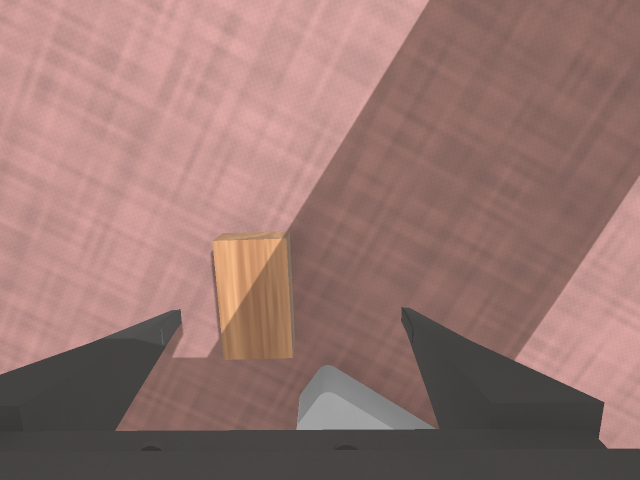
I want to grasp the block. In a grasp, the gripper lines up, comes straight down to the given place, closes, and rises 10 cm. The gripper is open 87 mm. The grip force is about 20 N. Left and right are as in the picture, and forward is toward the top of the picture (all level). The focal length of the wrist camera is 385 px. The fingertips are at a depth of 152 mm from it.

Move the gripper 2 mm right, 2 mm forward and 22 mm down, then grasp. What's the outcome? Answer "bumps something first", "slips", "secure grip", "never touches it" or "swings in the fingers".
secure grip
